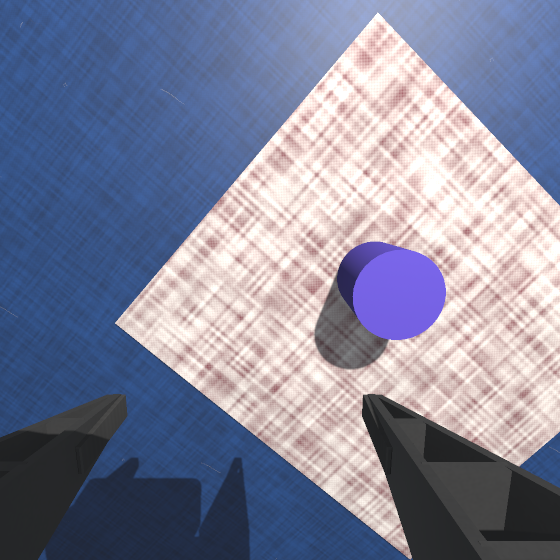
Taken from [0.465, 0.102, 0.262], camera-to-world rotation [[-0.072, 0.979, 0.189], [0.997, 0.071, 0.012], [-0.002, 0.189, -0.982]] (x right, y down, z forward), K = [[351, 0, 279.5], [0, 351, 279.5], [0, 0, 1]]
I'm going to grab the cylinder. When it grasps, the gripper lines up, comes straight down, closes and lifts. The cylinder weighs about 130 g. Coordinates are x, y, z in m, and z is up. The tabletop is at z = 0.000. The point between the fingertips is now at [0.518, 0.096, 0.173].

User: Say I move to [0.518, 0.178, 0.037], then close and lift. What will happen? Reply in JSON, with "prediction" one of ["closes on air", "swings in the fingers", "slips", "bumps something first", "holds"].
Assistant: {"prediction": "holds"}

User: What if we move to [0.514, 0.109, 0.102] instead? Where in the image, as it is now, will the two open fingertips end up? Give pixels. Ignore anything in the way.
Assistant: [219, 318] and [356, 318]

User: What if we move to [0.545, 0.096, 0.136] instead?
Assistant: [168, 418] and [332, 418]

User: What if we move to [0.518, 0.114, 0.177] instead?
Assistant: [189, 417] and [434, 418]

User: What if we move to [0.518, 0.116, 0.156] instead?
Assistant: [210, 380] and [410, 380]

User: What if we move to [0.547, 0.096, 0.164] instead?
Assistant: [141, 472] and [344, 472]

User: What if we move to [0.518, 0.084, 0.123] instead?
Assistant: [150, 339] and [306, 339]

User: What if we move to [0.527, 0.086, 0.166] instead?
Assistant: [102, 418] and [319, 418]

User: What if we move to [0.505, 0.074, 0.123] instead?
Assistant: [124, 307] and [283, 307]
